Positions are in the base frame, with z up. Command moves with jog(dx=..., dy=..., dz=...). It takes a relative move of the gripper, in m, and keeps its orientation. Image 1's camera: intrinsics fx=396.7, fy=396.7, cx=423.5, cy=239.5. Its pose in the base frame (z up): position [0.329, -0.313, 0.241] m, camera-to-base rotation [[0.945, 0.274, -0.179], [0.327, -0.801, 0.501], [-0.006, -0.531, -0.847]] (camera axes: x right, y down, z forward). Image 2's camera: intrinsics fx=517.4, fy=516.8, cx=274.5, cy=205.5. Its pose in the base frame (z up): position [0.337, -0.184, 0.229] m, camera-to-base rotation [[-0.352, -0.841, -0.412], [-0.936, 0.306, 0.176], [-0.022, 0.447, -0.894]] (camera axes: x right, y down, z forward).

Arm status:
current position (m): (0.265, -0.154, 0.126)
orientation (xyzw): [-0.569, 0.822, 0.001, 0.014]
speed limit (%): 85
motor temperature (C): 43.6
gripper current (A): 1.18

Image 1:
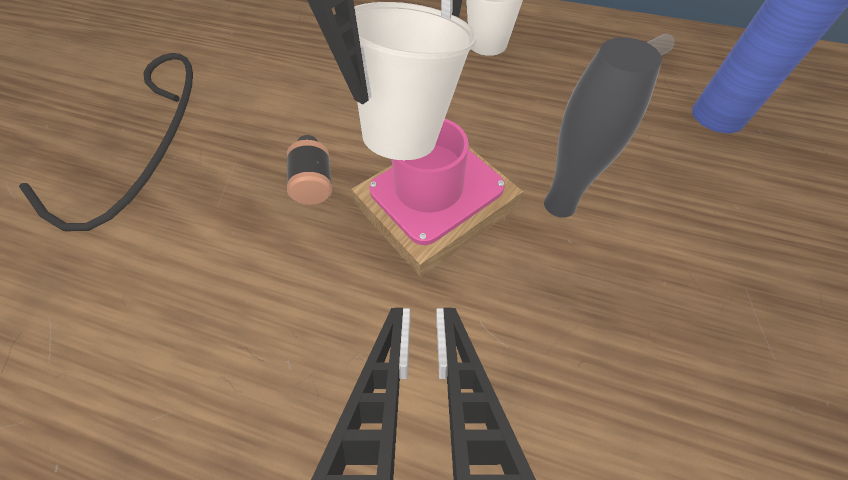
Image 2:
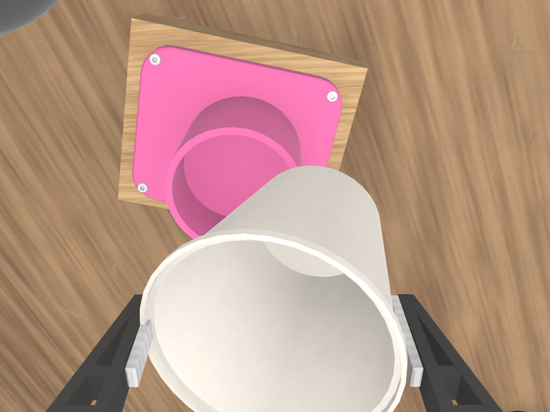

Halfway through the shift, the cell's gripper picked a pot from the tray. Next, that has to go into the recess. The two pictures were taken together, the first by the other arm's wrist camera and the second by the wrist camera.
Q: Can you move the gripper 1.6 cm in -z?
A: jog(dx=0.000, dy=0.000, dz=-0.016)
